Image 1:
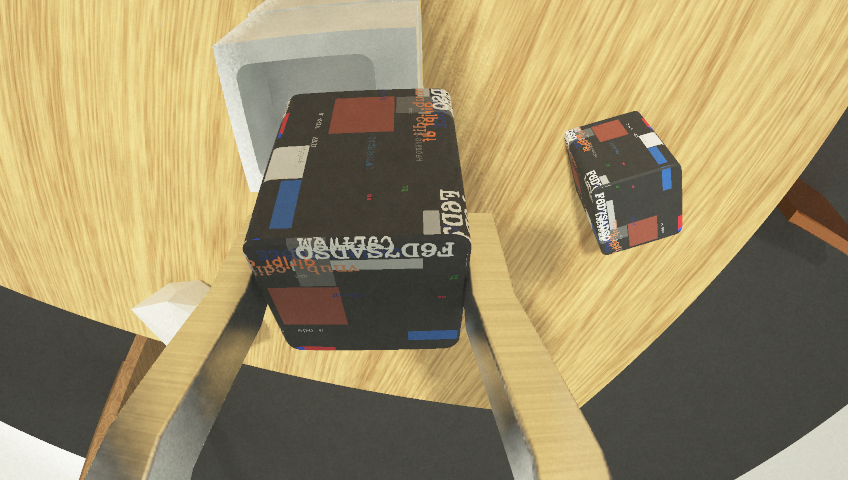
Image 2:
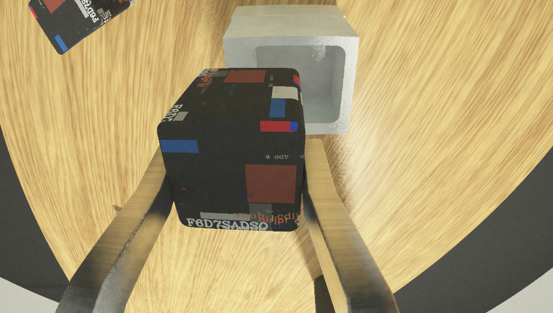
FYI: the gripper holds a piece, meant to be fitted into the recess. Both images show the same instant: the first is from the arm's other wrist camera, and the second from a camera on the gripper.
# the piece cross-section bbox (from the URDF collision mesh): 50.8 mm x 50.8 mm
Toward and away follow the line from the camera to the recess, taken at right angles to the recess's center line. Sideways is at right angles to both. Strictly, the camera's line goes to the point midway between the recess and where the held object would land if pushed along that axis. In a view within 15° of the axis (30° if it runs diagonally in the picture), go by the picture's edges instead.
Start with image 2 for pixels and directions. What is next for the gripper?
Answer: Tilt the piece's tail end 8 deg farther from the camera, pivoting on its leading end. Move the piece 27 mm right and 1 mm closer to the camera. Then push it straight in.
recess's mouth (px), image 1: (310,122)
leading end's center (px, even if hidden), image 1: (373,153)
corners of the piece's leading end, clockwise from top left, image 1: (289,95), (448,89), (443,202), (313,206)
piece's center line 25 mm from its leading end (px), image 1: (369,205)
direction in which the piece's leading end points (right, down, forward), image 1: [-0.03, -0.76, 0.65]
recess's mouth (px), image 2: (298,87)
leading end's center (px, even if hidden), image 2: (250,112)
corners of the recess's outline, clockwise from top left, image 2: (251,46), (346,45), (338,123), (256,124)
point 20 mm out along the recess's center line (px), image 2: (300,104)
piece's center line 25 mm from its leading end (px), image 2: (244,136)
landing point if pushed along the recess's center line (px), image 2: (253,88)
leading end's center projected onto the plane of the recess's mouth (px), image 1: (379,117)
